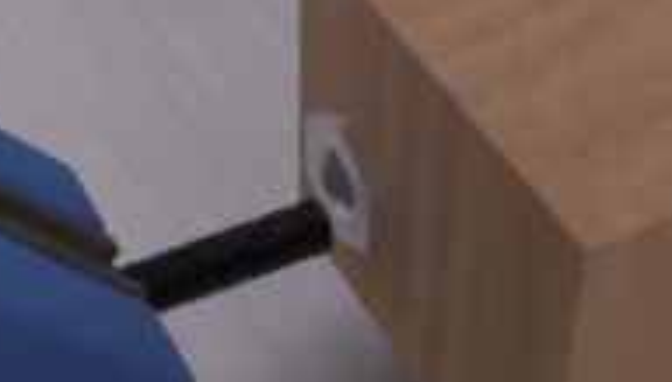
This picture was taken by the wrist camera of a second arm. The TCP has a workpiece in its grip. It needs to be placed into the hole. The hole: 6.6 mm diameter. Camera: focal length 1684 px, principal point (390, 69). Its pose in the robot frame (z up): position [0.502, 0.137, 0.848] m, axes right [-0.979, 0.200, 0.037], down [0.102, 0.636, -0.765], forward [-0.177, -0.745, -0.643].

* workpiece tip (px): (321, 224)
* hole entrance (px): (336, 183)
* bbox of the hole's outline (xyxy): [322, 153, 352, 214]
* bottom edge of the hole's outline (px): (347, 214)
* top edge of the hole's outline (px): (325, 153)
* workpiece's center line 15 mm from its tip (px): (187, 273)
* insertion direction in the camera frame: [0.87, -0.29, 0.39]
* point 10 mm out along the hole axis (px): (247, 215)
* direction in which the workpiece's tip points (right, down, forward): [0.86, -0.28, 0.43]
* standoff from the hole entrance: 2.7 mm
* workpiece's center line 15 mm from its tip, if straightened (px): (185, 273)
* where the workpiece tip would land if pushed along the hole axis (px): (345, 215)
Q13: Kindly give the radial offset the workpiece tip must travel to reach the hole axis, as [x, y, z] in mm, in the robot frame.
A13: [0.6, -1.9, 2.8]
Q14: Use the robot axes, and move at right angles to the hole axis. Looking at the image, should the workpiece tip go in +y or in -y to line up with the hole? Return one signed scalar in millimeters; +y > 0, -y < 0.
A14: -1.9
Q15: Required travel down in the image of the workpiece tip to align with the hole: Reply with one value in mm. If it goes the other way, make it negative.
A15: -3.3
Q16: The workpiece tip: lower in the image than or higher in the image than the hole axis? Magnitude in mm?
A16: lower, 3.3 mm
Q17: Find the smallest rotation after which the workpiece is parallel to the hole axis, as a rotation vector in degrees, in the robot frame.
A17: [-1, 2, -2]
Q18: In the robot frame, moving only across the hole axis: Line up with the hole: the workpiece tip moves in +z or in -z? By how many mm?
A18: +z, 2.8 mm
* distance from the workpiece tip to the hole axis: 3.4 mm
